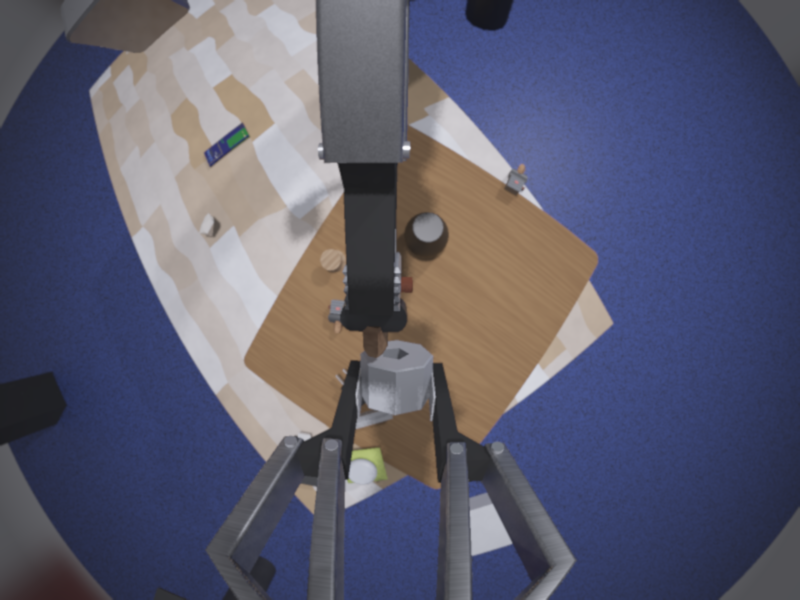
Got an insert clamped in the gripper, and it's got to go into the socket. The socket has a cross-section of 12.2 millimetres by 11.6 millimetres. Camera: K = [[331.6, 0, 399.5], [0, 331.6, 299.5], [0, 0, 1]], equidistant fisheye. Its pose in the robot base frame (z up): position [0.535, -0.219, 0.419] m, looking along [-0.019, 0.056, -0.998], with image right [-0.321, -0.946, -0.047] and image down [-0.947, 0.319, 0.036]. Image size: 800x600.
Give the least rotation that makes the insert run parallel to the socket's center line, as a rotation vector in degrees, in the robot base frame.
[4, 9, 0]
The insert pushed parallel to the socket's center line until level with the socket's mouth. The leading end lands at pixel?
(375, 361)
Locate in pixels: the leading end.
(375, 353)
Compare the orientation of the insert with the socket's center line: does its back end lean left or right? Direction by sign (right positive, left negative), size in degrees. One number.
-1
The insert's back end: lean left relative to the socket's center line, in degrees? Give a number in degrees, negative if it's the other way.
1
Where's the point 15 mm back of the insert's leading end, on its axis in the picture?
(374, 322)
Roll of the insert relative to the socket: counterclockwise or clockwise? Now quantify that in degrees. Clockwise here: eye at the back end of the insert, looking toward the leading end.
0°
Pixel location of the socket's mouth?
(395, 353)
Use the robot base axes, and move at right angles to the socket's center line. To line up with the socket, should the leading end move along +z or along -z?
-z
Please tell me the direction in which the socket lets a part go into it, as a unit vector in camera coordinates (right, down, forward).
[-0.03, 0.96, 0.27]
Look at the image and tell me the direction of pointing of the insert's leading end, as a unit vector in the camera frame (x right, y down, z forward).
[-0.02, 0.90, 0.43]
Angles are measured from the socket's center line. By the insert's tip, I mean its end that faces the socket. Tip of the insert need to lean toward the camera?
Yes
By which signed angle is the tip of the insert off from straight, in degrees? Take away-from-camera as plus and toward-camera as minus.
+10°
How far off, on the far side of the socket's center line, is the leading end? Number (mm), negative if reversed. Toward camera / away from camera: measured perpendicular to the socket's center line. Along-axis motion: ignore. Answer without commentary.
-8.4
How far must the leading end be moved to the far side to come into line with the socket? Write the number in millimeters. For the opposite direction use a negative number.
8.4
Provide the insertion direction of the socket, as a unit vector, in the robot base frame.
[-0.91, 0.35, -0.23]
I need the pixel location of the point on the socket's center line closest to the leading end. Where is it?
(395, 346)
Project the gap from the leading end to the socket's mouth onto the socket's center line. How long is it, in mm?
3.5 mm
